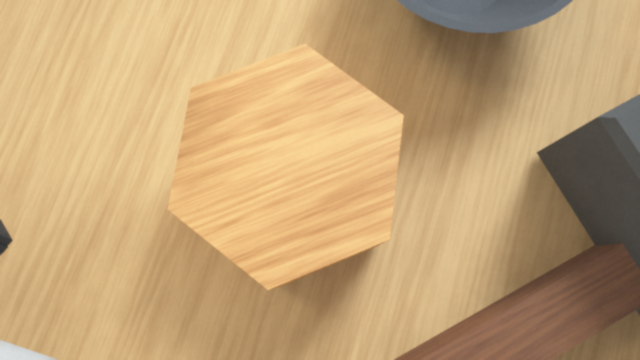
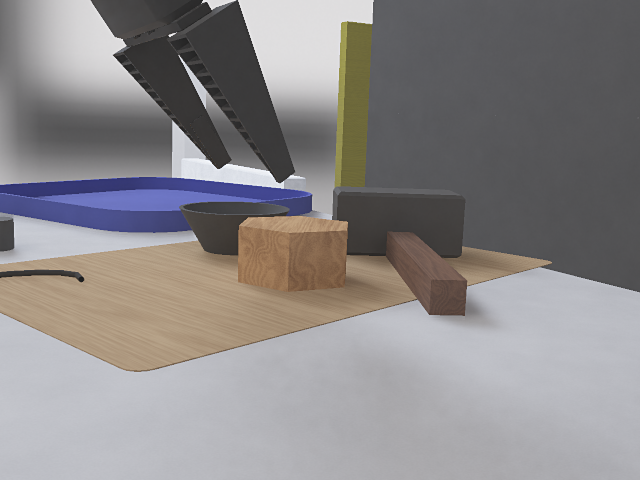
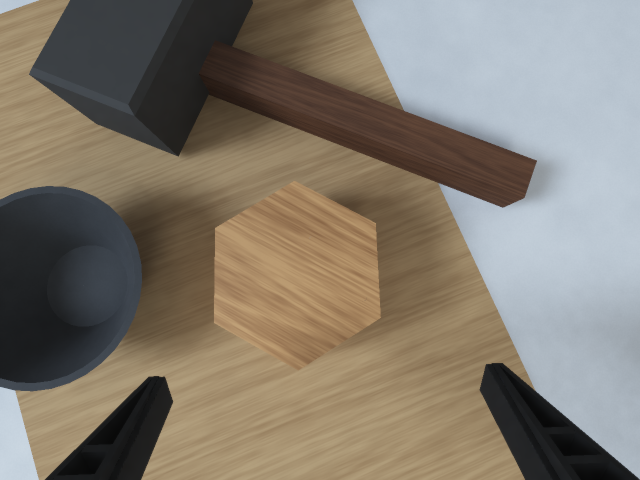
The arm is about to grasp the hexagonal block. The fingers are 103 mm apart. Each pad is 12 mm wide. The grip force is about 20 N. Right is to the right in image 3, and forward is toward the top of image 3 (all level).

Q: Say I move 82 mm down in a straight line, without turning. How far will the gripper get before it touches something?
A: About 76 mm
